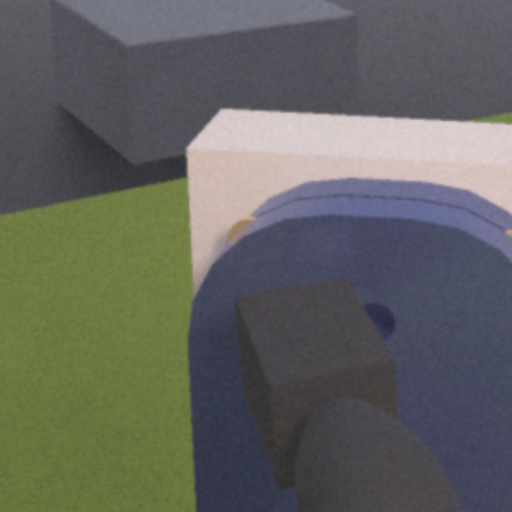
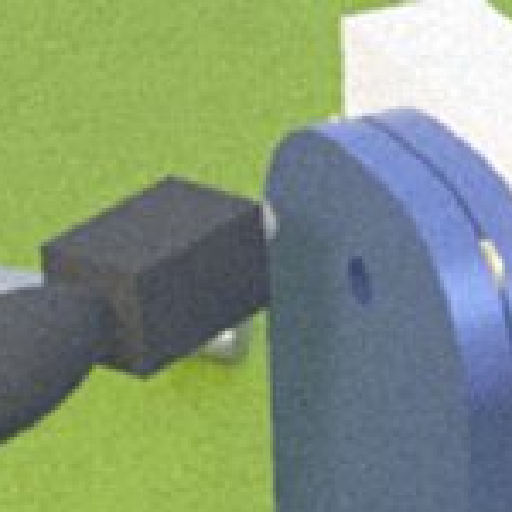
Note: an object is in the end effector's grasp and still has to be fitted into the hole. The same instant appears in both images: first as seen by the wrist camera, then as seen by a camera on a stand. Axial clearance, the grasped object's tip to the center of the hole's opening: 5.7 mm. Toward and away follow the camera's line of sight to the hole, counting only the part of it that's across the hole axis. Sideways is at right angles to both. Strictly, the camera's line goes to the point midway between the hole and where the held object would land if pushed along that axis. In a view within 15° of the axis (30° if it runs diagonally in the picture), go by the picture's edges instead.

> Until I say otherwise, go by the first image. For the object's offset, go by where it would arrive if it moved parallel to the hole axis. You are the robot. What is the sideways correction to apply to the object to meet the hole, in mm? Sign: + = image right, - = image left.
+8.4 mm
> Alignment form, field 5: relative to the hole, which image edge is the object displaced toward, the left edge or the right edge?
Left edge
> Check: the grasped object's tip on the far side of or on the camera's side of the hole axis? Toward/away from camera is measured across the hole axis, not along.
camera's side
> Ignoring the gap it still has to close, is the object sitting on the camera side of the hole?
Yes
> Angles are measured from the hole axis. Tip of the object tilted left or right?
Left
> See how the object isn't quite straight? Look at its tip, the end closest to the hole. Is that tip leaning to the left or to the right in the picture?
Left
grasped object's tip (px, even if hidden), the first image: [283, 309]
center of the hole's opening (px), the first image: [373, 322]
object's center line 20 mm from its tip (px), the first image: [333, 416]
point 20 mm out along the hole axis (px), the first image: [332, 433]
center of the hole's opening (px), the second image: [360, 282]
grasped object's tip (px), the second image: [258, 218]
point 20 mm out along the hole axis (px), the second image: [145, 335]
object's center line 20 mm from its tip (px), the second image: [103, 306]
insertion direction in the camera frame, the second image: [0.83, -0.29, 0.48]
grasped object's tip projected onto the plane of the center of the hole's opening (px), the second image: [318, 204]
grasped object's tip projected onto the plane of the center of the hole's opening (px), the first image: [297, 282]
